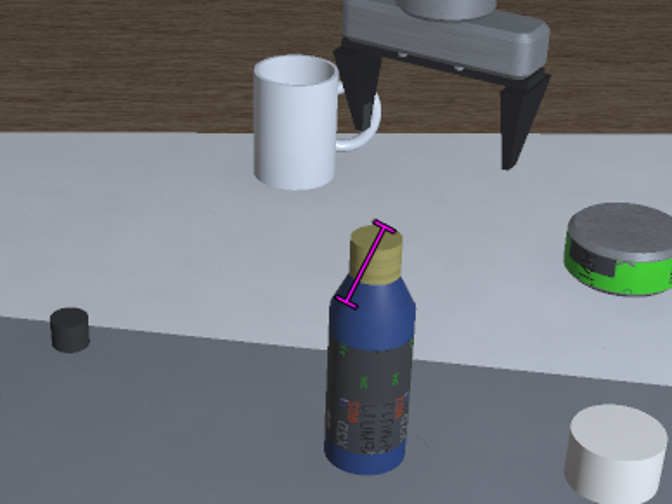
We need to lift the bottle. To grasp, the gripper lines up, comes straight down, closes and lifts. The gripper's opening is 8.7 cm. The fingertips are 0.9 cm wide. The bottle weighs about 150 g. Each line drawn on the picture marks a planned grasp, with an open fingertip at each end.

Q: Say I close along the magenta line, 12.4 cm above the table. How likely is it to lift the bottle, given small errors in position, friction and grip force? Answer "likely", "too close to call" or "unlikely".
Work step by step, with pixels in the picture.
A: Open fingertips: (346, 302) and (384, 226)
Way in: clear.
The fingers overlap it by 1.7 cm from their tips.
Width at the pads: 2.7 cm
Once gripped, the pads press on it about 5° from head-on.
Weight: about 150 g
Center of mass: (369, 363), 0.5 cm horizontally from the middle of where it's gripped
The pads can hold that.
Answer: likely
